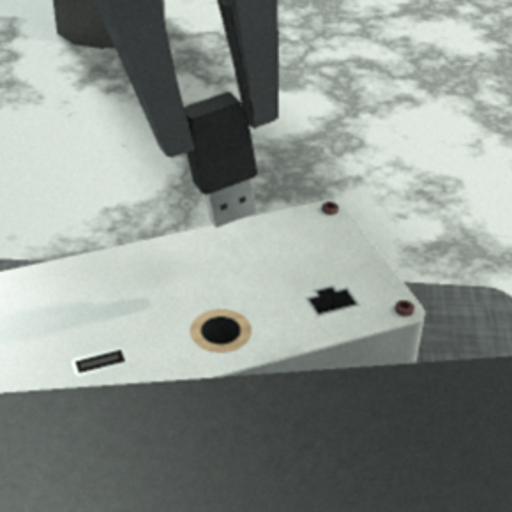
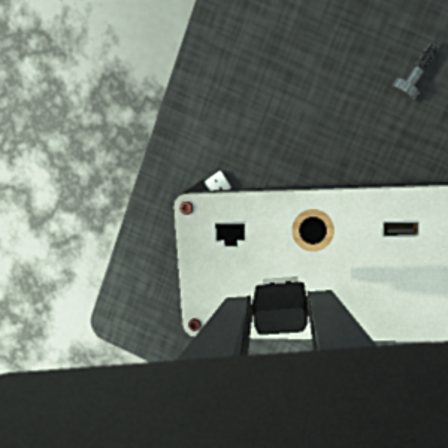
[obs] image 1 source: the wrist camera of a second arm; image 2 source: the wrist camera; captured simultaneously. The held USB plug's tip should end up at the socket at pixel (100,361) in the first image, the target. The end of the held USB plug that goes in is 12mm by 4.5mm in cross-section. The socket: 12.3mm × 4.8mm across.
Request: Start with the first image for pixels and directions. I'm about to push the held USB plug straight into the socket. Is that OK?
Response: Not yet. Swing the held USB plug's back end 10 deg right and 4 deg towards the camera, pivoting on its leading end. Twist it 2 deg clockwise, as seen from its back end. Shift the held USB plug 36.1 mm left and 26.2 mm towards the camera. Then slide it straight in.
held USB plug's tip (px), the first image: [233, 217]
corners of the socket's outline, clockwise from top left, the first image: [74, 361], [121, 349], [126, 361], [78, 374]
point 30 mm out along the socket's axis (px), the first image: [90, 272]
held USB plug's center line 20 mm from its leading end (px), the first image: [220, 152]
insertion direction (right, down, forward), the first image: [-0.02, 0.79, 0.61]
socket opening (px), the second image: [400, 229]
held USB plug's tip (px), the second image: [280, 283]
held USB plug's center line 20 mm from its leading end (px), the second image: [280, 304]
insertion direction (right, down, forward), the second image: [0.16, -0.20, 0.97]
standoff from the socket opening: 24.2 mm
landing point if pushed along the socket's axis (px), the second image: [290, 270]
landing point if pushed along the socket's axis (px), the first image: [232, 285]
